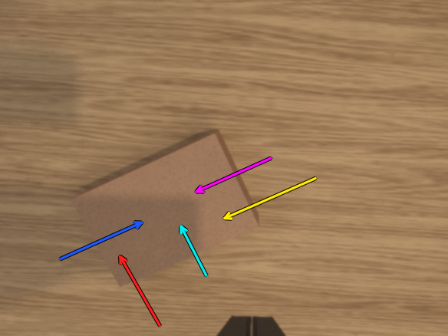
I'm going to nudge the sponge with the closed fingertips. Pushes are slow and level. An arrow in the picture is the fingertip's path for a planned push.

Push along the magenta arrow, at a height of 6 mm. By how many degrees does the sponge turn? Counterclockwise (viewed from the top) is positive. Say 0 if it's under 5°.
0

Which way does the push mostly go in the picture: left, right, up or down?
left

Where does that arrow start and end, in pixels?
From (270, 158) to (196, 191)
